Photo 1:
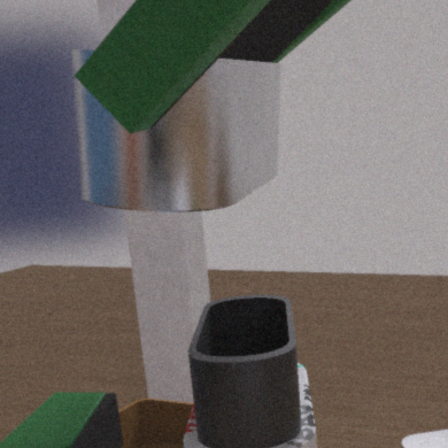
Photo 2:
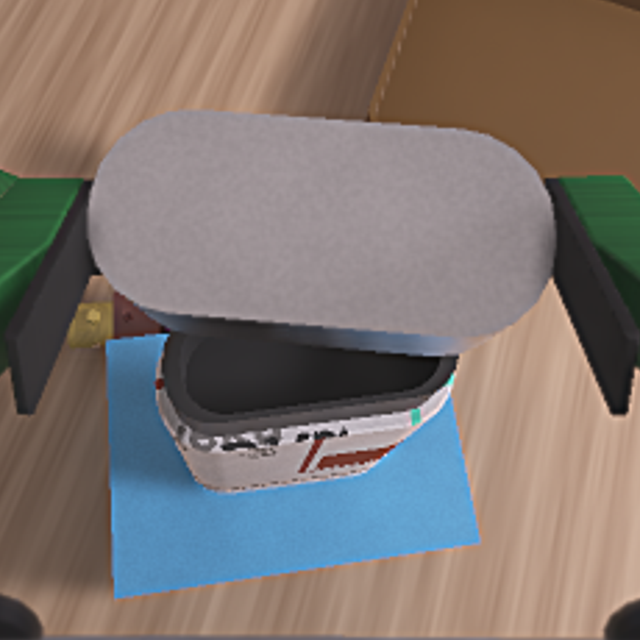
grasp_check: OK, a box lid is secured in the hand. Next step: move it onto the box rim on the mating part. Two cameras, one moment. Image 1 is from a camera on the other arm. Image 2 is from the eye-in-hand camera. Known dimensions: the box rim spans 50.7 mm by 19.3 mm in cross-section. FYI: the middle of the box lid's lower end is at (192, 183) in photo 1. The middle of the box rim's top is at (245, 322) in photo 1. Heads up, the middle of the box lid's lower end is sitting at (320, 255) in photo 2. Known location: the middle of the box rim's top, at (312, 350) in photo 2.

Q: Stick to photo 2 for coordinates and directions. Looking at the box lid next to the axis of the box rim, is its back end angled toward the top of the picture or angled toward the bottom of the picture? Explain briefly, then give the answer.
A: Leading end at (320, 255)
20 mm back along its center line: (320, 222)
If it were straight, that would be at (331, 205)
The difference has a component of 16.8 px toward the bottom of the picture
At about 7.53 px/mm, that's 16.8 / 7.53 = 2.2 mm
Its back end leans asin(2.2 / 20) = 6° that way, so its leading end points toward the top of the picture
Answer: down
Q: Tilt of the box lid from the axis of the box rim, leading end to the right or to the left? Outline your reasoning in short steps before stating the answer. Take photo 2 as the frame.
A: Leading end at (320, 255)
20 mm back along its center line: (320, 222)
If it were straight, that would be at (331, 205)
The difference has a component of 11.8 px to the left
At about 7.95 px/mm, that's 11.8 / 7.95 = 1.5 mm
Its back end leans asin(1.5 / 20) = 4° that way, so its leading end points to the right
Answer: right
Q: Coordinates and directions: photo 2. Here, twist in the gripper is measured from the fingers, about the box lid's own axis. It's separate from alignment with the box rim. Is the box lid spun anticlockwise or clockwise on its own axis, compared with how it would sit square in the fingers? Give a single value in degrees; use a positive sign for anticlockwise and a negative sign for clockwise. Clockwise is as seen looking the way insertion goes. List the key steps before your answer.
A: Across its leading end, its midline runs from (127, 239) to (517, 271)
Square in the fingers, that would run from (125, 255) to (516, 254)
So it's rolled about 5° clockwise
Answer: -5
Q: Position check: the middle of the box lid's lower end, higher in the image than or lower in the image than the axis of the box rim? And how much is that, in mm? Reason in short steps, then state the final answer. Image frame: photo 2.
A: Leading end at (320, 255), box rim at (312, 350)
Gap along the axis ≈ 27.9 mm
Pushed straight on, it lands at (308, 305)
Its miss has a component of 45.2 px toward the top of the picture
Scale that way ≈ 5.85 px/mm
Offset = 45.2 / 5.85 = 7.7 mm
Answer: higher, 7.7 mm
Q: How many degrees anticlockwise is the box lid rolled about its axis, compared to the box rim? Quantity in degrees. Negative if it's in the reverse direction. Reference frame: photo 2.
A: -12
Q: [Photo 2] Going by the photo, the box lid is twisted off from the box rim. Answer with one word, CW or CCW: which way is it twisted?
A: CW
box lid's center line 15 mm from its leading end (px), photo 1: (191, 101)
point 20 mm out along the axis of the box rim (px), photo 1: (236, 223)
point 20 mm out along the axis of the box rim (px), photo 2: (321, 321)
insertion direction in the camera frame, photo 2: [-0.06, 0.46, 0.88]
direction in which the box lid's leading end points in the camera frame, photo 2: [0.02, 0.36, 0.93]
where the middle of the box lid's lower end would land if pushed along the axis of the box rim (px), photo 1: (206, 324)
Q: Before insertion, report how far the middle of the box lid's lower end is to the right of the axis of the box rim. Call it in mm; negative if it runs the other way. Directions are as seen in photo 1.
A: -7.7
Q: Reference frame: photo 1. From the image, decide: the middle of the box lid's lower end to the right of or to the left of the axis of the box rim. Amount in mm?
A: left, 7.7 mm
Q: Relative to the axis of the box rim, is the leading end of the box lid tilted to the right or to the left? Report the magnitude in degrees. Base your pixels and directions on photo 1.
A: left, 5°
